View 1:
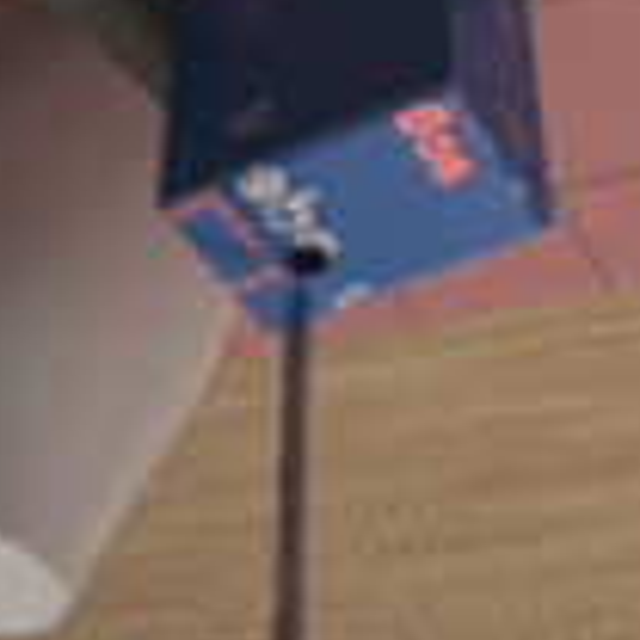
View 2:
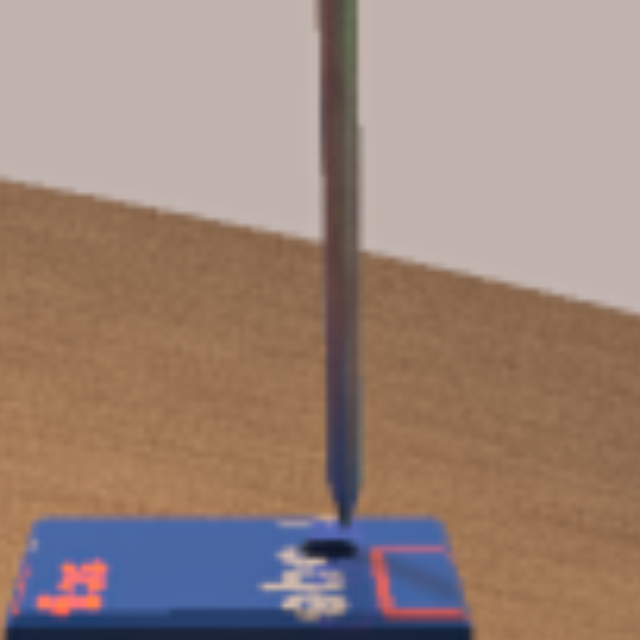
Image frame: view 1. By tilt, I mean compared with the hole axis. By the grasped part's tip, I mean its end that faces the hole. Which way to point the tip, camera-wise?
Toward the camera.
